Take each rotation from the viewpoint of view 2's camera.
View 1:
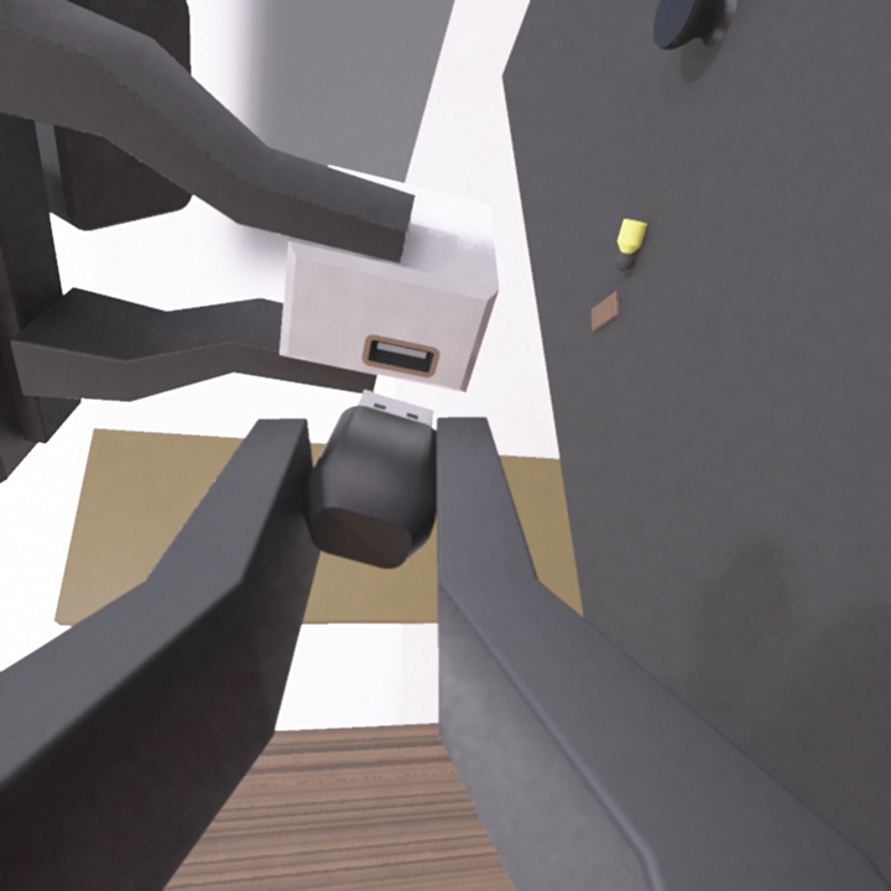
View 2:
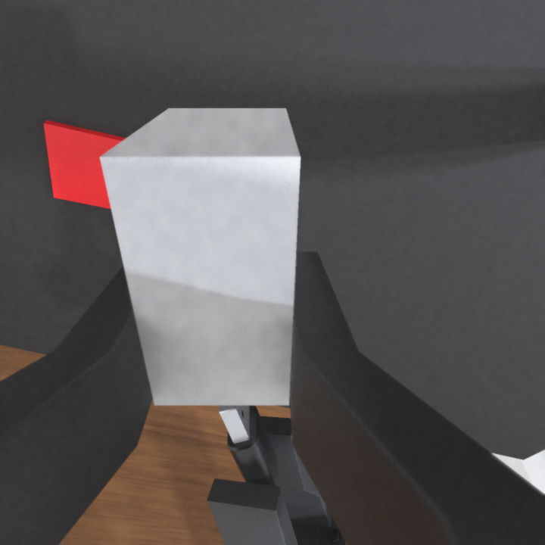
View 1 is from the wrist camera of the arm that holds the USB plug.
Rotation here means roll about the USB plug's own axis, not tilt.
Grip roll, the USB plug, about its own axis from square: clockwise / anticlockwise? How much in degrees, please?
17 degrees anticlockwise
